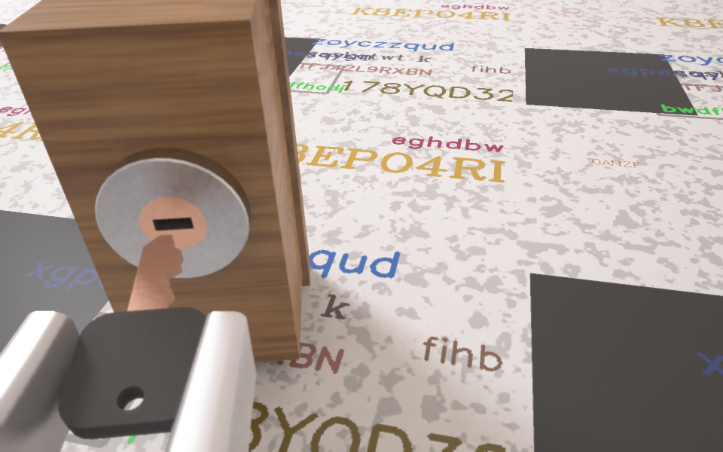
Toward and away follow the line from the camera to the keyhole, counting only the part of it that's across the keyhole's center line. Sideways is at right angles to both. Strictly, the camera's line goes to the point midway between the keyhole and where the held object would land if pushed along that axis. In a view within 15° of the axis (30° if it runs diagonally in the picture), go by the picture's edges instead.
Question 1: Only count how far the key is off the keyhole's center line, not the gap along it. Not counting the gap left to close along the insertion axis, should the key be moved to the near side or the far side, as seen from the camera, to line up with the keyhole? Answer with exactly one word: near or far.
far

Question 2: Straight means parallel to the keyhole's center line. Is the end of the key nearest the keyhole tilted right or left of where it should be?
left

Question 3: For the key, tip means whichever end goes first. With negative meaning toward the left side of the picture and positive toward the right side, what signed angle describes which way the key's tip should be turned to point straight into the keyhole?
+5°

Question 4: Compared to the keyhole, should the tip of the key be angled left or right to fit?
Right.

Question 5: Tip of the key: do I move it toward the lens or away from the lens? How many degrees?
Away from the lens, 5°

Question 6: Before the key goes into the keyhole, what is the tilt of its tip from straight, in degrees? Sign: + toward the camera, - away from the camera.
+5°

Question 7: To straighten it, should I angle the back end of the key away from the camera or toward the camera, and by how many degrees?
Toward the camera, 5 degrees
